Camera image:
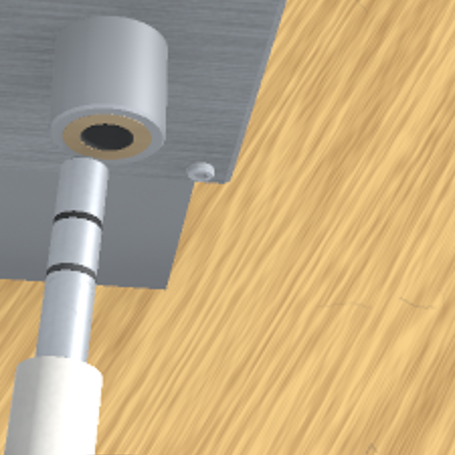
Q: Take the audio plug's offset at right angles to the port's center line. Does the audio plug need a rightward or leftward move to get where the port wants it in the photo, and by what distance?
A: Rightward, 3 mm

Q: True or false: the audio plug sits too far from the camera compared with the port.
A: True

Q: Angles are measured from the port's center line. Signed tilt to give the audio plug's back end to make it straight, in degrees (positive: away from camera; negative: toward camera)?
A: +2°

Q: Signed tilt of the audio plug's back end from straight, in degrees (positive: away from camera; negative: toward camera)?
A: -2°

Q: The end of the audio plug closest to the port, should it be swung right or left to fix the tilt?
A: It should be swung left.
